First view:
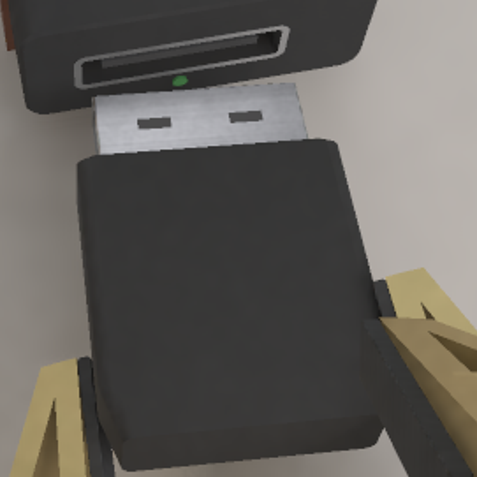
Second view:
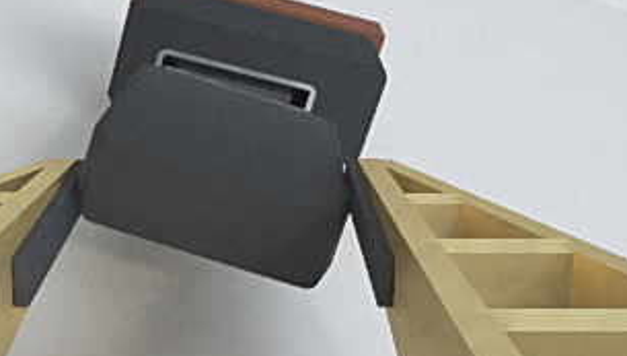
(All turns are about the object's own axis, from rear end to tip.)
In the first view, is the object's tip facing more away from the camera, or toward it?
away

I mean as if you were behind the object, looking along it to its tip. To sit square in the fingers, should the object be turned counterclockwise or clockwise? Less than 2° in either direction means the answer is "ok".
counterclockwise
